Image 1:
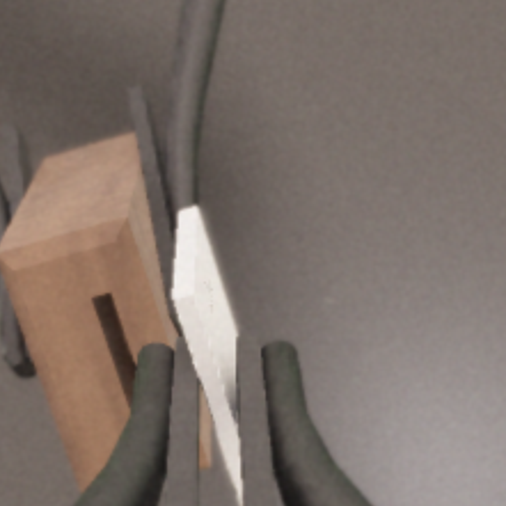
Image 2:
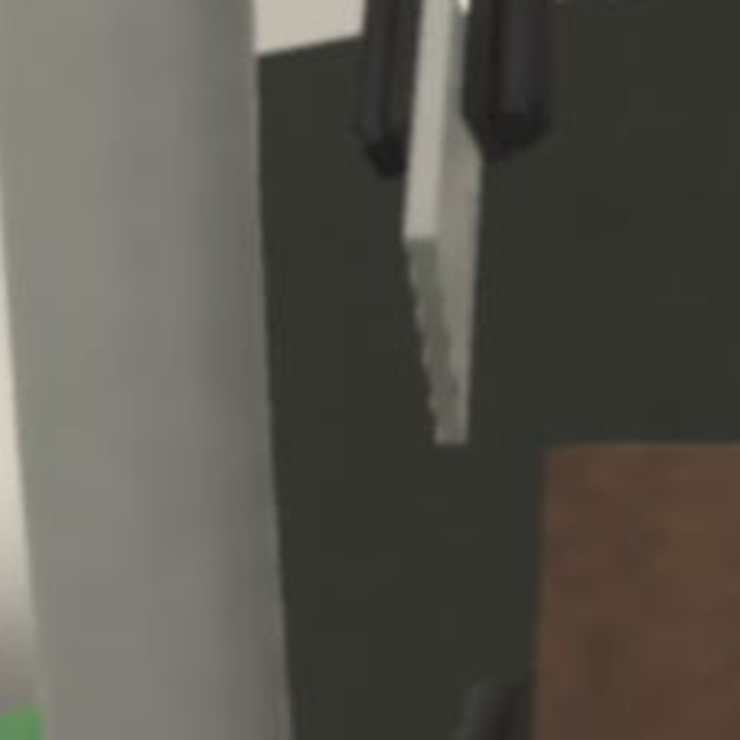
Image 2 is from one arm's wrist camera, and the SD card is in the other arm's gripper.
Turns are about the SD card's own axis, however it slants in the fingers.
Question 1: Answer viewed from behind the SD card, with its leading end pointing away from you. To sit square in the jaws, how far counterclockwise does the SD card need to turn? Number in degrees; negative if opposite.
-16
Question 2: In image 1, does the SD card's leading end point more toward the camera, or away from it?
away
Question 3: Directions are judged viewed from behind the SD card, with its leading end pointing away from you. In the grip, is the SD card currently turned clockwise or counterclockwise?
counterclockwise
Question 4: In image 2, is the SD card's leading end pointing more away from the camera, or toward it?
toward
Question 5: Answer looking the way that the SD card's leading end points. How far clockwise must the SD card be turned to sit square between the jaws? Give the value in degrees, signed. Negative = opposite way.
+16
